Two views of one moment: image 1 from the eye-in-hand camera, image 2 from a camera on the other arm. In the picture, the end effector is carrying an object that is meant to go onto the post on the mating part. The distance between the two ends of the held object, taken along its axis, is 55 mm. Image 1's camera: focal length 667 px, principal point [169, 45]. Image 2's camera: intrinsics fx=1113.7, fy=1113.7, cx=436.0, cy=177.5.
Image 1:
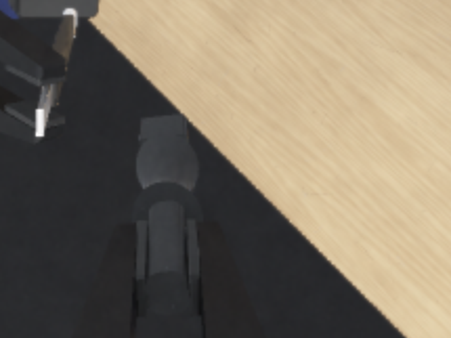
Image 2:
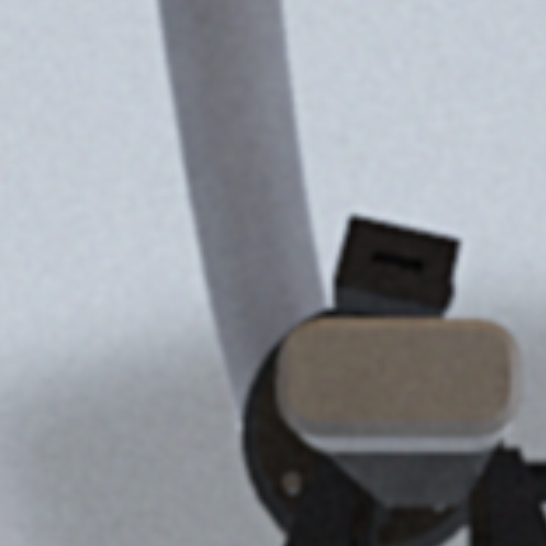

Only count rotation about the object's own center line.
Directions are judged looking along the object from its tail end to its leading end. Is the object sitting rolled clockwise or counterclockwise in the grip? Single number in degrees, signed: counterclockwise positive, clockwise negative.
6
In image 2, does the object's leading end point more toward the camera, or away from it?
toward
